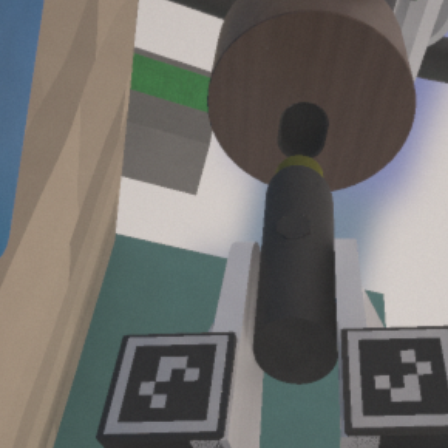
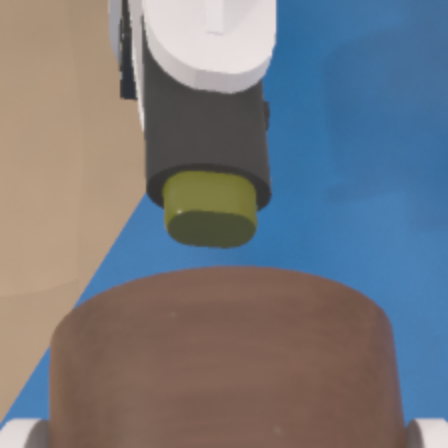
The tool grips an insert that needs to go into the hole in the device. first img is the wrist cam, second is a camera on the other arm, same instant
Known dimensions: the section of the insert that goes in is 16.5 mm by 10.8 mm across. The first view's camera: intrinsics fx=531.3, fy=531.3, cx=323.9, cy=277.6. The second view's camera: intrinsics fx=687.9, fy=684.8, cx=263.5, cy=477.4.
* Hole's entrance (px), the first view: (302, 132)
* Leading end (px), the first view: (300, 182)
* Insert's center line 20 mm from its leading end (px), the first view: (298, 246)
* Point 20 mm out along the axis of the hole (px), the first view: (302, 182)
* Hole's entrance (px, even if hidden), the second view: (191, 362)
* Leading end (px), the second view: (211, 230)
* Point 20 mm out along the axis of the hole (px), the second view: (186, 255)
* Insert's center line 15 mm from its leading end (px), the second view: (207, 159)
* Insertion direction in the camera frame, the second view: [0.07, 0.97, -0.25]
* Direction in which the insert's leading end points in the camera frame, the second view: [0.07, 0.96, -0.27]
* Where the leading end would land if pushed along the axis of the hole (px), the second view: (219, 364)
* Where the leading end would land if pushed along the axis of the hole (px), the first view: (300, 117)
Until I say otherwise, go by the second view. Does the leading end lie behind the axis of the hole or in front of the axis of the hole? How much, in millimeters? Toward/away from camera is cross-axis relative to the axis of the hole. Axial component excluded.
1 mm behind
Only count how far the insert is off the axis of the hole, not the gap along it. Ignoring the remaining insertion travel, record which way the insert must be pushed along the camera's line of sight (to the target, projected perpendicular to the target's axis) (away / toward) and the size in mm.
Toward, 1 mm
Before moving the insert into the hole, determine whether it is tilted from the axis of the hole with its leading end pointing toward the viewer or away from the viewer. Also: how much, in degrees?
1° toward
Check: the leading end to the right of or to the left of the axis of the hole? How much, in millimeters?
5 mm right
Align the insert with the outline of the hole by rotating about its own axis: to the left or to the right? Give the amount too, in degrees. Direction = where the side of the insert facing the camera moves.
12° left
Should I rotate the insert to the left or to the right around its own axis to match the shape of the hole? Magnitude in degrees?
12° left
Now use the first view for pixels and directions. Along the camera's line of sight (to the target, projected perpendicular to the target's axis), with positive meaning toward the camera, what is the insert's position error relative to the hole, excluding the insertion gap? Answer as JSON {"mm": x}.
{"mm": 5}
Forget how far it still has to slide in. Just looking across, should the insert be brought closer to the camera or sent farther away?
farther away
